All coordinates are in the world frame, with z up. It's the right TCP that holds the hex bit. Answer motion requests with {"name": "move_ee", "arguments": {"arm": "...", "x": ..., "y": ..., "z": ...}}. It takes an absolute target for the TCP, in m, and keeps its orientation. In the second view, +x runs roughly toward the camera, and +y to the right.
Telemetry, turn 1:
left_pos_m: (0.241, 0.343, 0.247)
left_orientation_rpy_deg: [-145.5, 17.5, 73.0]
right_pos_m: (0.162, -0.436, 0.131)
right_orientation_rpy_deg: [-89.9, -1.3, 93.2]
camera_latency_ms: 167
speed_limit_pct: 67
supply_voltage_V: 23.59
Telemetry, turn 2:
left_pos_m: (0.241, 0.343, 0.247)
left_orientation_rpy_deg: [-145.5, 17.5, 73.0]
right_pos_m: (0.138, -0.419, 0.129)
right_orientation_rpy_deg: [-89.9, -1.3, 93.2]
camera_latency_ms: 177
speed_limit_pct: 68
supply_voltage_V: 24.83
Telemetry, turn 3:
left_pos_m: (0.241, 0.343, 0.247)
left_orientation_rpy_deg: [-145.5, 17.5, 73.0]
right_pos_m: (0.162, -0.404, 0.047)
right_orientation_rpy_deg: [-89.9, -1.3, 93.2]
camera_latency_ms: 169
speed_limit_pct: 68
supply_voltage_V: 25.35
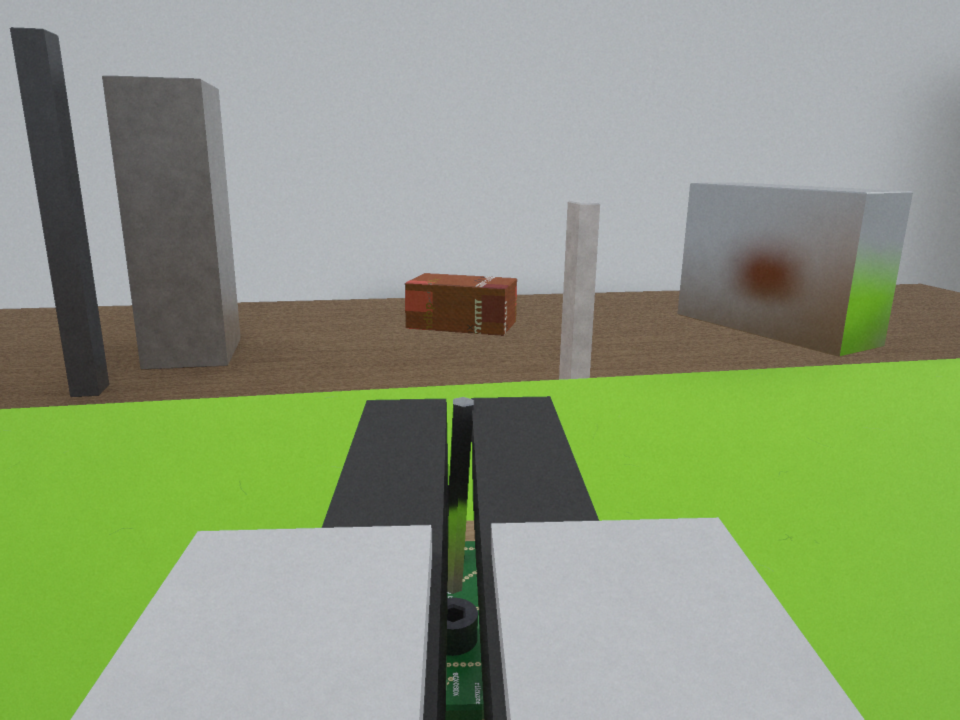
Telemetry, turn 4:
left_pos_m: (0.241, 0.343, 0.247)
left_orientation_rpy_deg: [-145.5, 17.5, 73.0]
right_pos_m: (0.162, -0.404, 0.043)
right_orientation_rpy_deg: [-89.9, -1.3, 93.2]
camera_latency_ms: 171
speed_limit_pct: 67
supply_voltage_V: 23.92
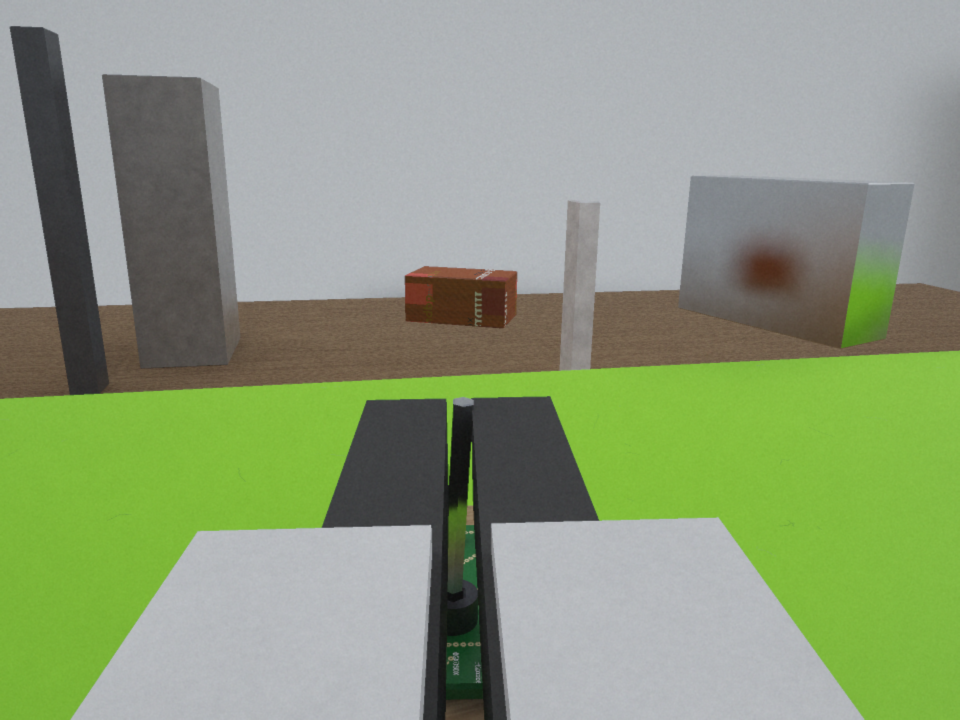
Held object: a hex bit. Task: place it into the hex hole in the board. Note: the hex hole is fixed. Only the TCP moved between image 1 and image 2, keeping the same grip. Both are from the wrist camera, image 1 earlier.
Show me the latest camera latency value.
171 ms
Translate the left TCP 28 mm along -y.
{"name": "move_ee", "arguments": {"arm": "left", "x": 0.241, "y": 0.315, "z": 0.247}}
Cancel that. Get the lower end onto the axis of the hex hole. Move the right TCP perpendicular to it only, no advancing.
{"name": "move_ee", "arguments": {"arm": "right", "x": 0.161, "y": -0.404, "z": 0.043}}
